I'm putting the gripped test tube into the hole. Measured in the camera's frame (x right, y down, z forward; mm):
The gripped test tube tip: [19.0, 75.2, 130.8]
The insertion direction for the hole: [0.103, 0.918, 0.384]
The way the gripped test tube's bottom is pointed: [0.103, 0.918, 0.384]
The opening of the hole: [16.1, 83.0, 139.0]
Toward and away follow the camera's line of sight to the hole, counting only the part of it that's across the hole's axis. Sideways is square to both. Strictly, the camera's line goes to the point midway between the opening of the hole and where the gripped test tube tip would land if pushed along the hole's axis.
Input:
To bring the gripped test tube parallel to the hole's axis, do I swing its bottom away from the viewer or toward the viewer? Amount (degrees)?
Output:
0°
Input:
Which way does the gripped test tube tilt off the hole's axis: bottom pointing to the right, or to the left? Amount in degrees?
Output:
0°
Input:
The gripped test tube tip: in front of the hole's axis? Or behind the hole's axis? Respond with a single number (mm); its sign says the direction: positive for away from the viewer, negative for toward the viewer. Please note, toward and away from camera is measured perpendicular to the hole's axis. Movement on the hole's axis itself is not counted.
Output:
-4
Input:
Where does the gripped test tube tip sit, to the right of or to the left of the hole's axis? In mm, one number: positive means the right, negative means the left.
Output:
4
